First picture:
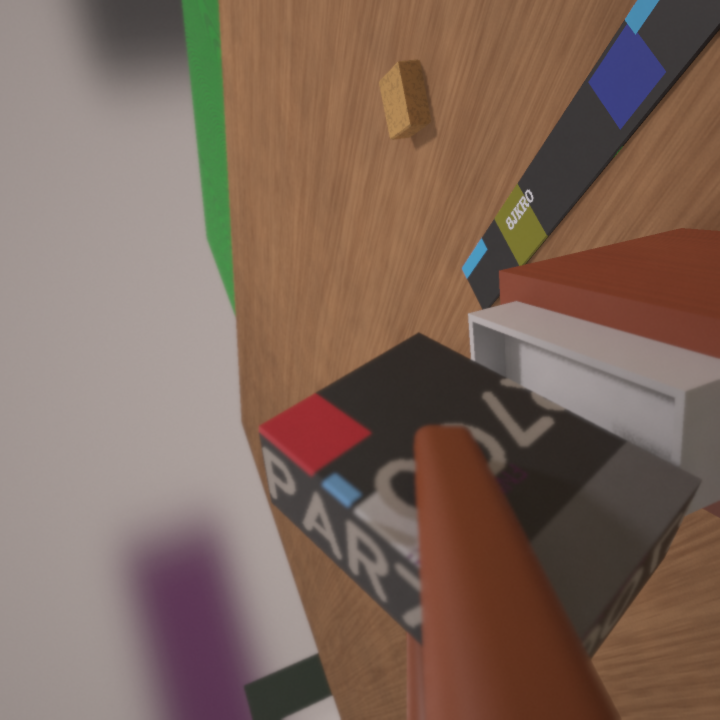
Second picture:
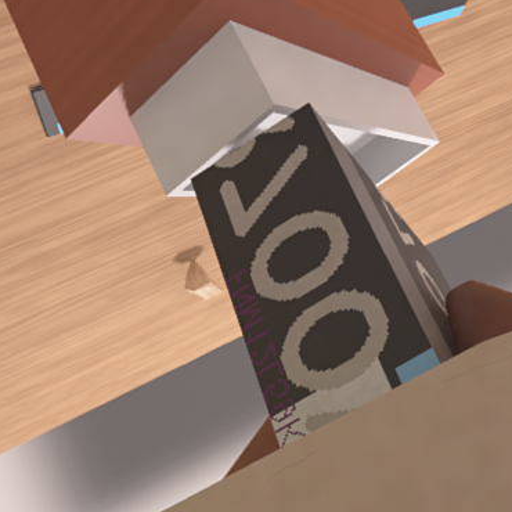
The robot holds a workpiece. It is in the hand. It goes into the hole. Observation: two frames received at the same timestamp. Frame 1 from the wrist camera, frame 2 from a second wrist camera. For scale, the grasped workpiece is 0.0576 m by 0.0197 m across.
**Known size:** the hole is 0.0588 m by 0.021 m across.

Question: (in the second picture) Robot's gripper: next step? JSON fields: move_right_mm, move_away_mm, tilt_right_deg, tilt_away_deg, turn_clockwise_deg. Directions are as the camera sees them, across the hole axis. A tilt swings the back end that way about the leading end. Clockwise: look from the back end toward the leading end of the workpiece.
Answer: {"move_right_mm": 3.9, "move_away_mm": 8.3, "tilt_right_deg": 2, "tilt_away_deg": 19, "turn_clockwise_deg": -17}

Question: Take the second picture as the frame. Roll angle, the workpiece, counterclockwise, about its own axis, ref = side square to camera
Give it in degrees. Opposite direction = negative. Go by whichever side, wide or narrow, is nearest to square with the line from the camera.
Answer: 12

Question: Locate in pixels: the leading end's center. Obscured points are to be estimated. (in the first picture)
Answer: (530, 431)

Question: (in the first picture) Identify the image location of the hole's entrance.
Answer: (552, 397)

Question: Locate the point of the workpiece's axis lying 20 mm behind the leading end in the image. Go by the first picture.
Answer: (465, 488)

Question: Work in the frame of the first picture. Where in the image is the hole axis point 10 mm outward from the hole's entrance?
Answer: (513, 410)

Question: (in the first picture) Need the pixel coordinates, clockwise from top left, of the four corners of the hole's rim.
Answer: (472, 321), (675, 397), (668, 506), (477, 396)

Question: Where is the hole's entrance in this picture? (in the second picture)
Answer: (327, 164)

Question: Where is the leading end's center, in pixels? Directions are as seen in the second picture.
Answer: (334, 222)

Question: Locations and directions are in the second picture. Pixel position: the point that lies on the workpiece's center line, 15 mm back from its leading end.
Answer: (367, 292)

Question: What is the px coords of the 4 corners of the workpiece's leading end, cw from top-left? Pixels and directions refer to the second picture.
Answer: (195, 175), (305, 104), (428, 254), (353, 299)

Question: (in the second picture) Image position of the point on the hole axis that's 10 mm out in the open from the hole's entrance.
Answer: (351, 208)

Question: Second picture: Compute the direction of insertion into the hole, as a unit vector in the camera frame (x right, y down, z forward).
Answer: [-0.47, -0.86, 0.21]

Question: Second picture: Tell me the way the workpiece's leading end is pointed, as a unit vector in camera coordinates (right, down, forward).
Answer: [-0.38, -0.77, 0.52]

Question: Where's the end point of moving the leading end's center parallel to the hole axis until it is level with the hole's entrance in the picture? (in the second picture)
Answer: (301, 160)

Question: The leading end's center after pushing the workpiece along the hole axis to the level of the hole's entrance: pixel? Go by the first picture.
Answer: (583, 413)

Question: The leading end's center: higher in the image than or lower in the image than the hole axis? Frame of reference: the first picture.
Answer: lower

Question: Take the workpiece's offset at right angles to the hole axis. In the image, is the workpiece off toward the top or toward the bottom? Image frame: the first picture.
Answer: Bottom
